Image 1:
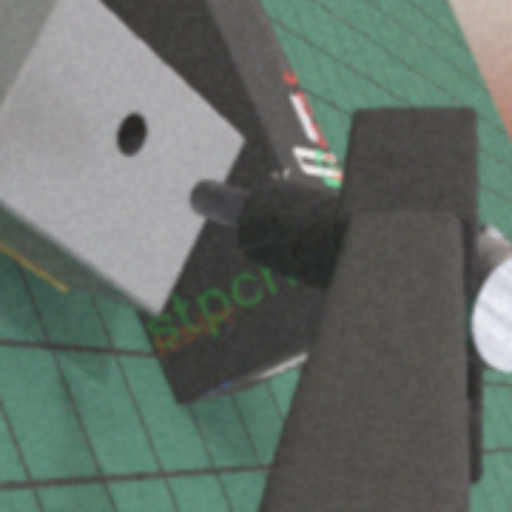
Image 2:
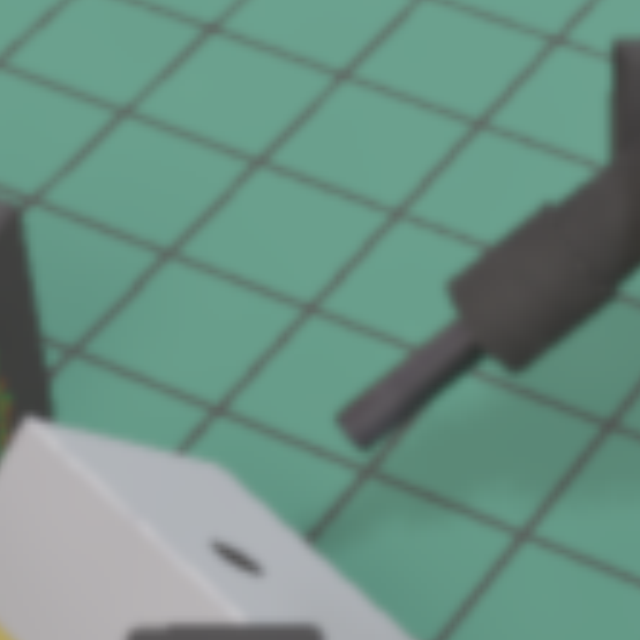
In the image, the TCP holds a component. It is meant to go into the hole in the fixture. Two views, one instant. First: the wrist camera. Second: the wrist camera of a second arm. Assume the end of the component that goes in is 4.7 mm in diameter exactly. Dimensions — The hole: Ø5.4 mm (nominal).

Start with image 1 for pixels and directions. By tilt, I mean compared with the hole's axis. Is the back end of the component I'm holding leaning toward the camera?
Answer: Yes.
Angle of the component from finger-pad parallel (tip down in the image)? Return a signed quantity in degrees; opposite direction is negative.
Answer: +8.8
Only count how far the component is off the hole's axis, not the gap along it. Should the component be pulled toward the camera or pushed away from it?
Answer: pushed
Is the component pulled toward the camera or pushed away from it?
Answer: pulled
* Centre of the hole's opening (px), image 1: [132, 134]
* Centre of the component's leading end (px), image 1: [205, 197]
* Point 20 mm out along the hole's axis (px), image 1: [257, 168]
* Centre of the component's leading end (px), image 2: [350, 433]
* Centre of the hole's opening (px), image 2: [236, 558]
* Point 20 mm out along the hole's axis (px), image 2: [347, 374]
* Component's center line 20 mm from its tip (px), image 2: [519, 299]
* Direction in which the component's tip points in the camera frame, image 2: [-0.76, 0.55, 0.34]
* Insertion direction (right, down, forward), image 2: [-0.52, 0.79, 0.32]
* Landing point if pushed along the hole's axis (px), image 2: [271, 564]
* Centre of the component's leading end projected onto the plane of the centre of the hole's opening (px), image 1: [114, 171]
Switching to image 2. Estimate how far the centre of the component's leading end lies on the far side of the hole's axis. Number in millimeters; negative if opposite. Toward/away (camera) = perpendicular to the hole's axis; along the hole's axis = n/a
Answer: +4.3
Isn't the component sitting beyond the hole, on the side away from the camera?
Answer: Yes
